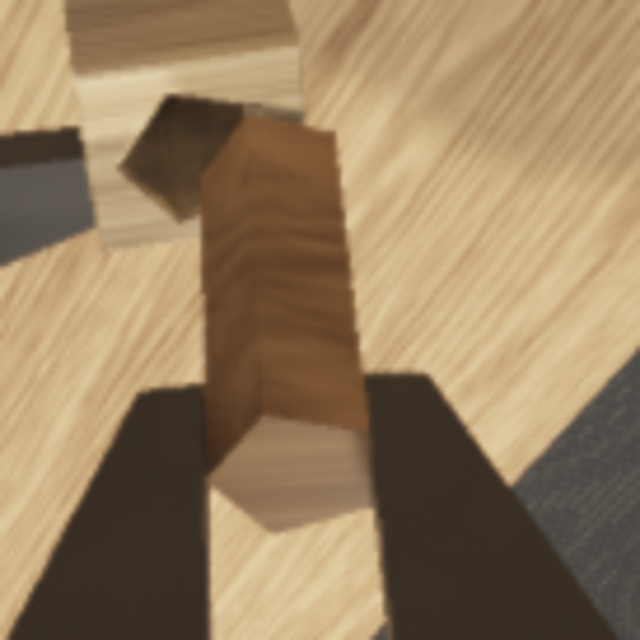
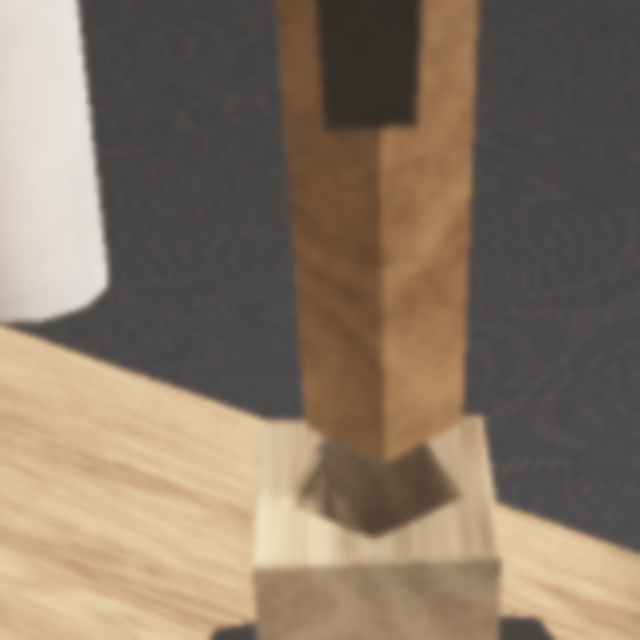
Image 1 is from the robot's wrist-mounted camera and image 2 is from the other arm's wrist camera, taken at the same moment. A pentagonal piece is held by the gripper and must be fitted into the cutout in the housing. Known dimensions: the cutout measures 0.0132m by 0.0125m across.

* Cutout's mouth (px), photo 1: [197, 155]
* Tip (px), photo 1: [275, 173]
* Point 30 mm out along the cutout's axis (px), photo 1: [246, 380]
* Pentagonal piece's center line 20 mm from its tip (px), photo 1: [285, 321]
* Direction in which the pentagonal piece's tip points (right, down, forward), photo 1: [-0.03, -0.73, 0.69]
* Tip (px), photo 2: [382, 409]
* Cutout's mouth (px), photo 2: [373, 483]
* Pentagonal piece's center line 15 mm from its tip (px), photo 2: [380, 251]
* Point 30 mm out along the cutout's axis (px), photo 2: [362, 111]
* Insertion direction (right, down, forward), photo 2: [0.03, 0.74, 0.67]
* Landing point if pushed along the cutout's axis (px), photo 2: [383, 437]
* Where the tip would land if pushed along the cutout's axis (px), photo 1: [270, 155]
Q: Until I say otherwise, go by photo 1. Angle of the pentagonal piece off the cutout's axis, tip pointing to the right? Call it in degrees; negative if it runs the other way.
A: 6.7
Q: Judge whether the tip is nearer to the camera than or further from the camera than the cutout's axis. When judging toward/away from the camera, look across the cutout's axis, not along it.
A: Further
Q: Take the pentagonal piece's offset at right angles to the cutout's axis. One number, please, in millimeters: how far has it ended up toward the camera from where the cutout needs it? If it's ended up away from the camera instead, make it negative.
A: -1.9 mm
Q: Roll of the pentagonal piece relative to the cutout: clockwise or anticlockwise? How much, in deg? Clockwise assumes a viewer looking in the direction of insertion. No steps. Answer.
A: 0.0°
